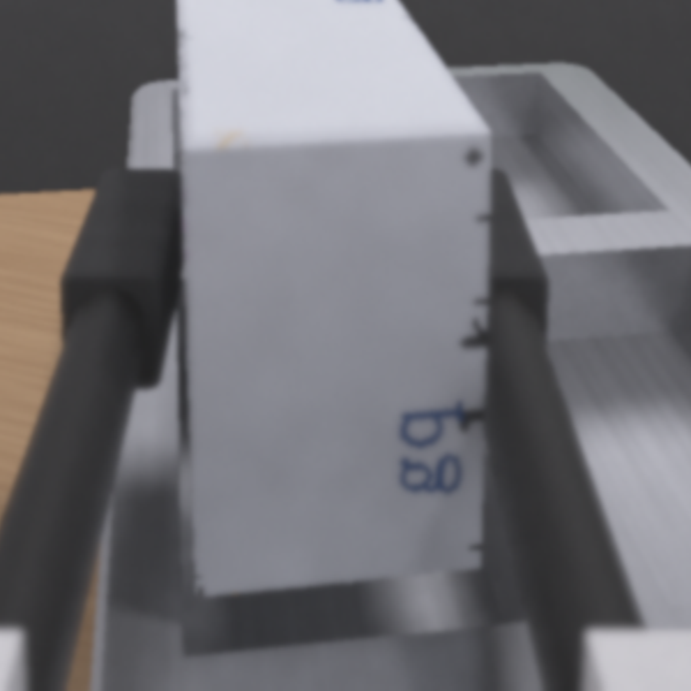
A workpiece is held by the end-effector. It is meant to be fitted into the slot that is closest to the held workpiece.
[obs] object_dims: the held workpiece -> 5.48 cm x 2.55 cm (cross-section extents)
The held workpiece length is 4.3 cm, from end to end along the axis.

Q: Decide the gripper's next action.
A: It's lined up and straight, so push it straight in.
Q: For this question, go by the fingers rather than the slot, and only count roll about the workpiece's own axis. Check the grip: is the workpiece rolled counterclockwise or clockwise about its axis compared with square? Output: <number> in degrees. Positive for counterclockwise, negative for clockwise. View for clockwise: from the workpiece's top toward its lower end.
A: 7
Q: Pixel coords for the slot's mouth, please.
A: (323, 411)
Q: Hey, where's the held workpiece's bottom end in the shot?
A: (303, 397)
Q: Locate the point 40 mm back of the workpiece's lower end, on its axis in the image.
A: (301, 56)
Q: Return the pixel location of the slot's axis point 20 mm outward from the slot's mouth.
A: (323, 248)
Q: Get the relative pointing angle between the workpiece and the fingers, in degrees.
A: 90 degrees
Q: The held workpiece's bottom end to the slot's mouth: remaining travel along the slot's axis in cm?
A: 0.26 cm
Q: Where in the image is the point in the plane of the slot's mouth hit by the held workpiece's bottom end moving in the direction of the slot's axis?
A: (303, 418)
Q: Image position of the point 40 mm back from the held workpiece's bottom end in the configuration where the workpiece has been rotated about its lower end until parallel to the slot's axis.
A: (302, 56)
